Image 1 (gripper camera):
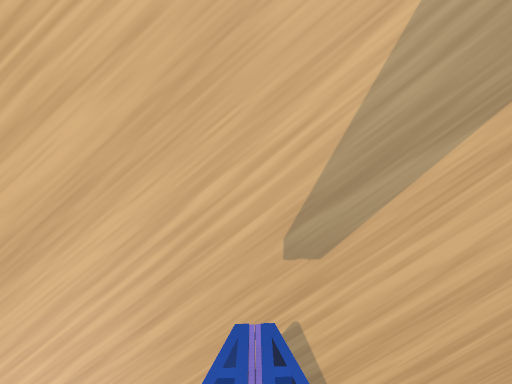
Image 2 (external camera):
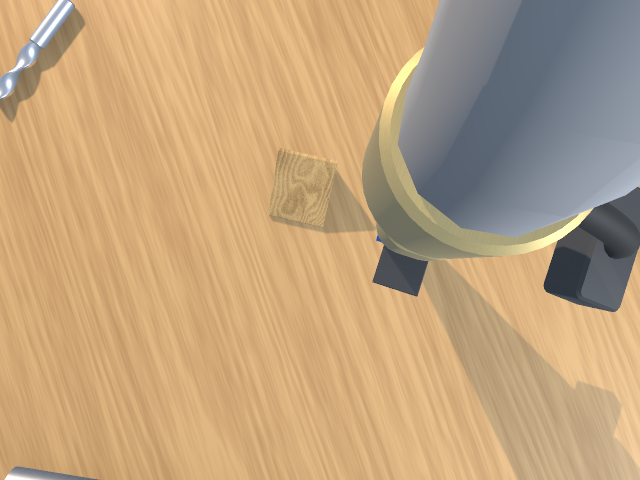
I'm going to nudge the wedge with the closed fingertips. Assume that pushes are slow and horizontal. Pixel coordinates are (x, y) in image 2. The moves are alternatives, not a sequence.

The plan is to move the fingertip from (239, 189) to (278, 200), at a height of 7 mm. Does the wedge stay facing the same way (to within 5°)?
No

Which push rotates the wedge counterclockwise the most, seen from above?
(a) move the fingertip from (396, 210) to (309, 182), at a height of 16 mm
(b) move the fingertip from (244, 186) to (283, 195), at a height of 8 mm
(b)

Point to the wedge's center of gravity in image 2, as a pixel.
(303, 181)
